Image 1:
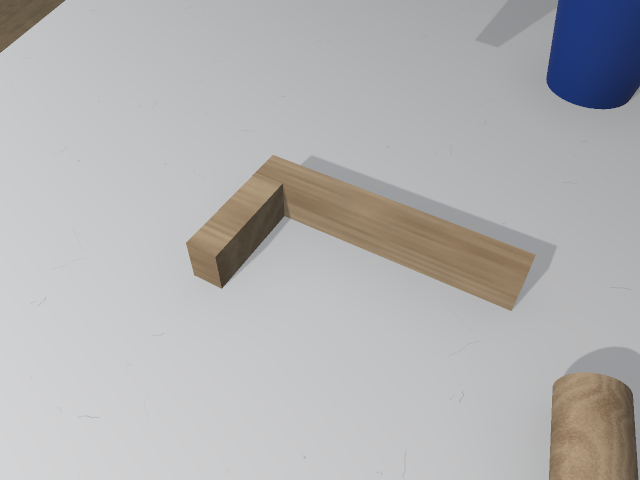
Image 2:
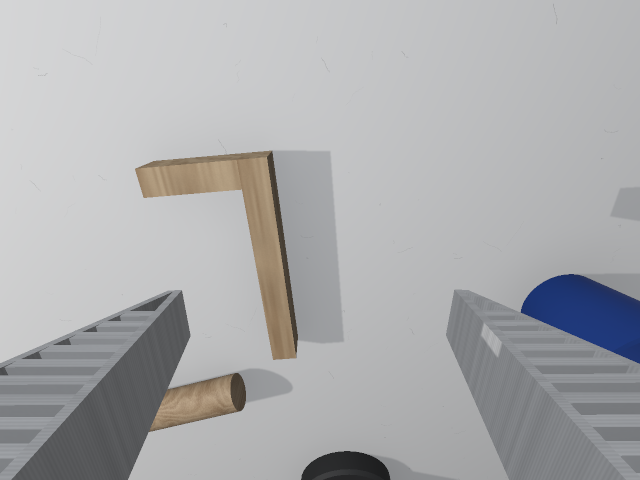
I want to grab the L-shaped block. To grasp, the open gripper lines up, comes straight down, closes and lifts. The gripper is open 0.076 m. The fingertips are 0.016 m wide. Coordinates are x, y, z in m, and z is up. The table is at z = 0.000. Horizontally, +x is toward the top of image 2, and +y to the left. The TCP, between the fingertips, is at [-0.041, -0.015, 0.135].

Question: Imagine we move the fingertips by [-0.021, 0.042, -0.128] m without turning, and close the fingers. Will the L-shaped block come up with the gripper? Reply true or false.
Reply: true

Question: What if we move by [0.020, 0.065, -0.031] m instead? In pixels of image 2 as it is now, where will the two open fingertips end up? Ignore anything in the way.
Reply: [22, 212] and [240, 212]

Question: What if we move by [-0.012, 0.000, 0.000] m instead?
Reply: [192, 347] and [443, 346]

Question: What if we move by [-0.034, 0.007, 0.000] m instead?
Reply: [181, 399] and [412, 398]
